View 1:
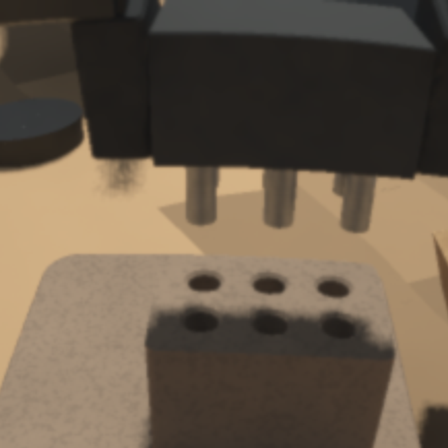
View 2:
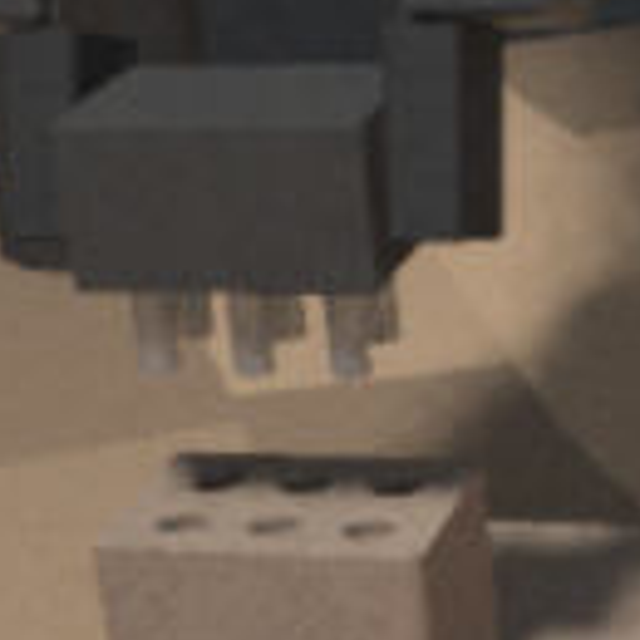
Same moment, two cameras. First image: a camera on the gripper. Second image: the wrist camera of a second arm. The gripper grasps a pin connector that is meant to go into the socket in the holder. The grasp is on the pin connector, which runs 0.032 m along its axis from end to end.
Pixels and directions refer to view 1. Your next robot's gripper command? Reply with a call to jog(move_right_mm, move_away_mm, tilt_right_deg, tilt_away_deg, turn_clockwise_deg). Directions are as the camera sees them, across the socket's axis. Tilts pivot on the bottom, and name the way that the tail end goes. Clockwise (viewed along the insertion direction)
jog(0.0, -0.3, 0, 0, 0)
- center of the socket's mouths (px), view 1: [270, 301]
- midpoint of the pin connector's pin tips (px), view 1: [277, 203]
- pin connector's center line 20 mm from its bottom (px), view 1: [284, 89]
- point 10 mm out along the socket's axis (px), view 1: [273, 254]
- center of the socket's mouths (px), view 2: [291, 502]
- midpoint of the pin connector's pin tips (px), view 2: [272, 353]
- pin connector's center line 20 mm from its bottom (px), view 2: [252, 193]
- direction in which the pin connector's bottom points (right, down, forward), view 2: [0.07, 0.90, 0.43]
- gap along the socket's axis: 20 mm
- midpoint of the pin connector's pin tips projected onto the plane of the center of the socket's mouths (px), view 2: [290, 503]
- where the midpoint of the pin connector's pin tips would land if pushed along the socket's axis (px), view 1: [270, 300]
